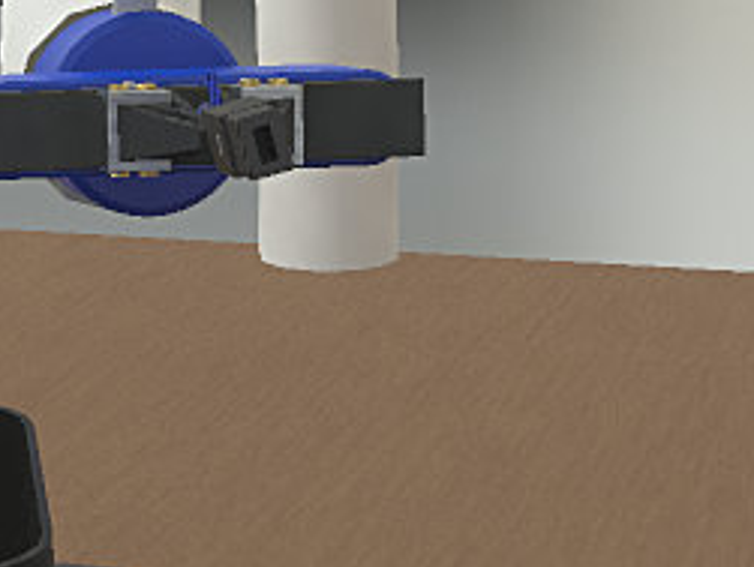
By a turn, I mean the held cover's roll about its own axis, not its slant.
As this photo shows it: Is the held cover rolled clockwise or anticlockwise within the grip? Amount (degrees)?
anticlockwise, 14°
